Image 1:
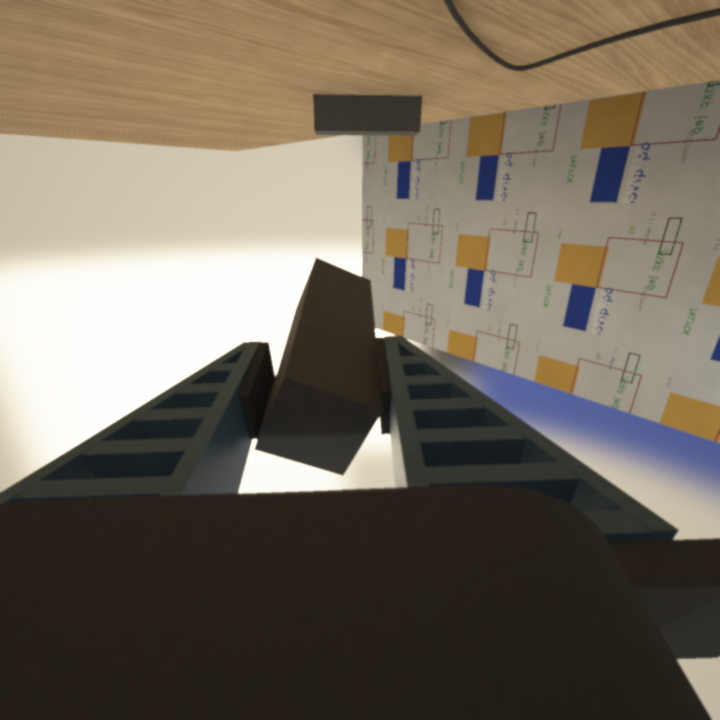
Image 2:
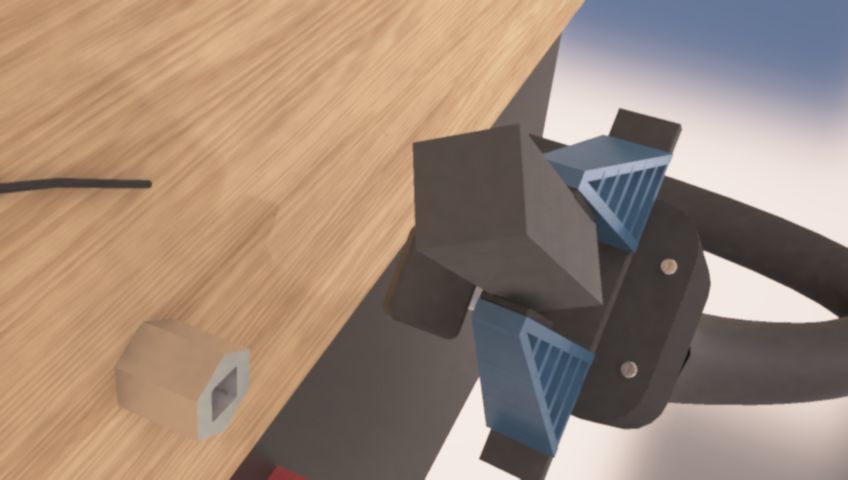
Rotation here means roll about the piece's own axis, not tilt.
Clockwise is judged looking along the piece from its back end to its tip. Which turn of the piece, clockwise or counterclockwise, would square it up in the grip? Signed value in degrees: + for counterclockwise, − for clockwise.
26
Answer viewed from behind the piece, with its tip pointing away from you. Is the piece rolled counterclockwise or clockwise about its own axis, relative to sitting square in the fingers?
Clockwise
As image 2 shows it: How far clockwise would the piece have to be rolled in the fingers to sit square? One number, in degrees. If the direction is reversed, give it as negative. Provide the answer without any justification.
26
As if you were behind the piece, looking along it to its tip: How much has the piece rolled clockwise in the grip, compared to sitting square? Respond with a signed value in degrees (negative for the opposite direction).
26
